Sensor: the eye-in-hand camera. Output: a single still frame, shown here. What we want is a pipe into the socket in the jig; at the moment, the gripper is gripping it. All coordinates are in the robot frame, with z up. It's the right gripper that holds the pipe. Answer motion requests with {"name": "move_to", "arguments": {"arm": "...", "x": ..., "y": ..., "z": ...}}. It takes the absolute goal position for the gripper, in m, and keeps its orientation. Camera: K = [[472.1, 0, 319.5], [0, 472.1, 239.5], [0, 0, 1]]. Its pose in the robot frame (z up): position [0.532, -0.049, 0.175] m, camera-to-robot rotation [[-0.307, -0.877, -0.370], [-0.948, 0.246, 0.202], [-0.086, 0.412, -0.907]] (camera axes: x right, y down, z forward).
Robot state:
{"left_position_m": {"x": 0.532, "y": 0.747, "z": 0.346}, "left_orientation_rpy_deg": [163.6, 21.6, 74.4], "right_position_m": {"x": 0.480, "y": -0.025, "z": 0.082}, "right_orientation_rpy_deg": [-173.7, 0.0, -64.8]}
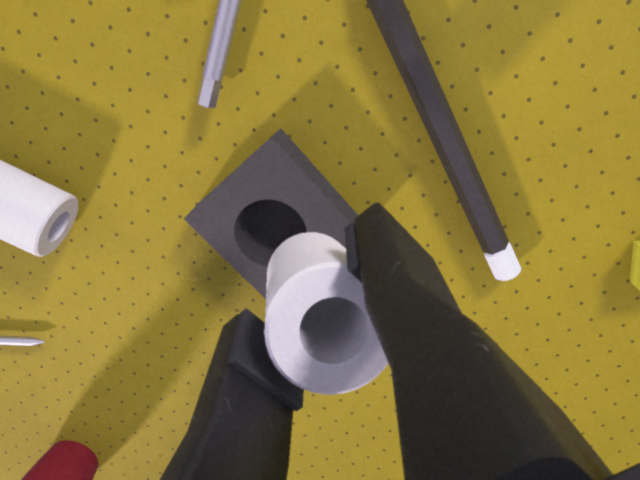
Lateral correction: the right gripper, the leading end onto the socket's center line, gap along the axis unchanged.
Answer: {"name": "move_to", "arguments": {"arm": "right", "x": 0.486, "y": -0.008, "z": 0.082}}

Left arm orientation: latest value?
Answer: [163.6, 21.6, 74.4]

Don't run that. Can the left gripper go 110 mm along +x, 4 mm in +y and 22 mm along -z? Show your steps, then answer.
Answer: Now at {"x": 0.532, "y": 0.747, "z": 0.346}
Move by {"x": 0.110, "y": 0.004, "z": -0.022}
x: 0.532 + 0.110 = 0.642
y: 0.747 + 0.004 = 0.751
z: 0.346 - 0.022 = 0.324
Answer: {"name": "move_to", "arguments": {"arm": "left", "x": 0.642, "y": 0.751, "z": 0.324}}
